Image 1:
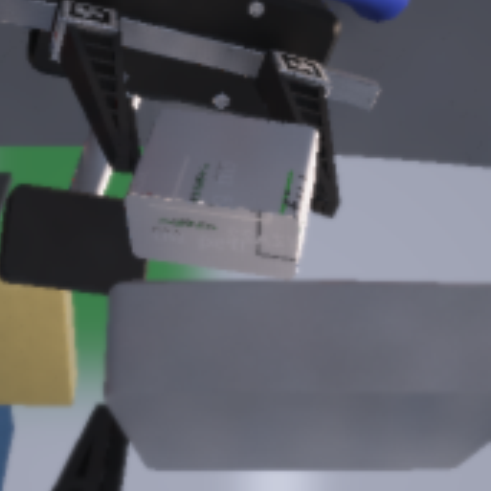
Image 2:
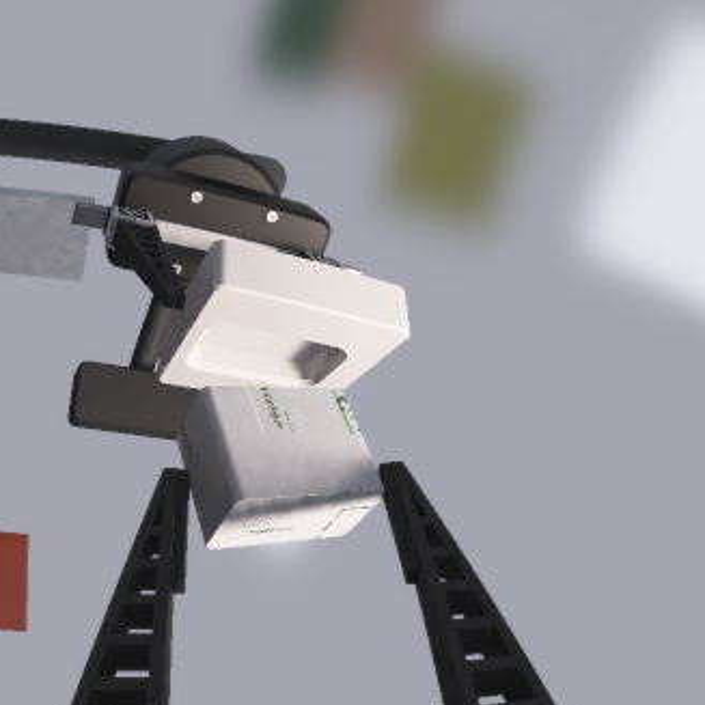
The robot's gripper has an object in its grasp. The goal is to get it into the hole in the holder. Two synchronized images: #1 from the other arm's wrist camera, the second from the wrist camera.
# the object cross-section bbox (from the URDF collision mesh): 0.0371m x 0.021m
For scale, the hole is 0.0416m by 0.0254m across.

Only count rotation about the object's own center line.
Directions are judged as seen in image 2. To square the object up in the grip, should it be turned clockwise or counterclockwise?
Counterclockwise
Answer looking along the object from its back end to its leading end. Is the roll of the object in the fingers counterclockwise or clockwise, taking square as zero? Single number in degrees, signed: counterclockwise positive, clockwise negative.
-22
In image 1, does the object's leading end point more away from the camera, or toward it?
Toward
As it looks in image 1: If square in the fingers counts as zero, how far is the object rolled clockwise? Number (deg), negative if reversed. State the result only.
-22
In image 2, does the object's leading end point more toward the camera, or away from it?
Away
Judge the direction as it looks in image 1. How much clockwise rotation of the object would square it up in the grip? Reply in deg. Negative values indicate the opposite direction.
+22
